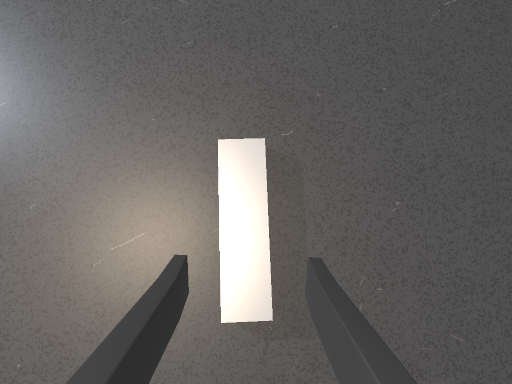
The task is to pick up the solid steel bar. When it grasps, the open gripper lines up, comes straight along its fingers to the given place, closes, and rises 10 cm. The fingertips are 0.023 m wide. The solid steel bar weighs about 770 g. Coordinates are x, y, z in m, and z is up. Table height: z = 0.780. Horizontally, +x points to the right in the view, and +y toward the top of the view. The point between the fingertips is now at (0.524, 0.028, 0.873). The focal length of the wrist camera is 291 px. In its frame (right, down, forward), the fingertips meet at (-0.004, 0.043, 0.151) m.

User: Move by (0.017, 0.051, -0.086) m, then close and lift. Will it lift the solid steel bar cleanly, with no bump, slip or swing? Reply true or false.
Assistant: false
